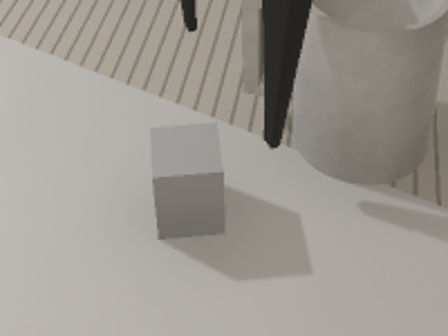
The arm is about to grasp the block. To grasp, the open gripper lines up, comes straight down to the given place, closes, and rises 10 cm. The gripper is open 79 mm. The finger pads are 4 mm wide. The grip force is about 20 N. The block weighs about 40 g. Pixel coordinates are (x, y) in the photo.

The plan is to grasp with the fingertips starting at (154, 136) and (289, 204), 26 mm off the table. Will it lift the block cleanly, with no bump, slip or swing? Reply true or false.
false
